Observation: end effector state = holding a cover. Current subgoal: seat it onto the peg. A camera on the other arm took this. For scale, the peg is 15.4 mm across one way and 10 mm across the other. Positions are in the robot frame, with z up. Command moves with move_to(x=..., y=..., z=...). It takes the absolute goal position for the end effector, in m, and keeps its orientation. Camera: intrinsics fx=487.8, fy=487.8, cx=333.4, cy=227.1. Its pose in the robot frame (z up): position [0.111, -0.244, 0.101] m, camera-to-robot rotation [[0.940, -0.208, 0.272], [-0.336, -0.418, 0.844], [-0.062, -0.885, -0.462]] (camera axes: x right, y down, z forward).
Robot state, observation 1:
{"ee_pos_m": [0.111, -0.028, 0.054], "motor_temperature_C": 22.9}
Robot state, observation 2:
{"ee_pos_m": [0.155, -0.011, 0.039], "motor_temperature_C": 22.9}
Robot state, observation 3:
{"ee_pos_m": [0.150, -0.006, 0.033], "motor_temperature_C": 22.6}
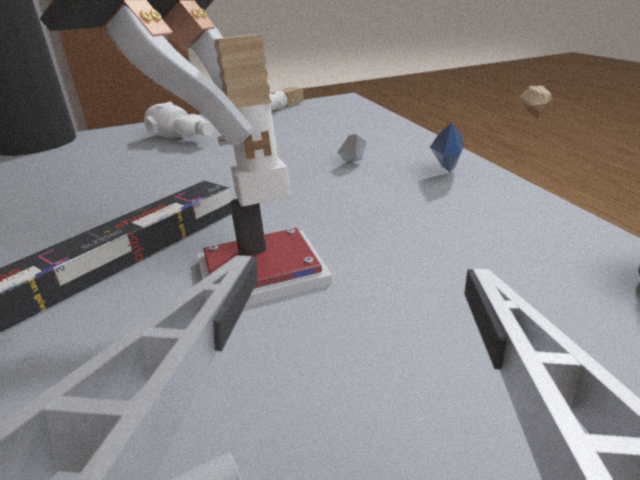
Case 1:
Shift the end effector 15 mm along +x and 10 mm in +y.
move_to(x=0.165, y=0.004, z=0.033)
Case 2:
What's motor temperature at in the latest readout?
22.6 C
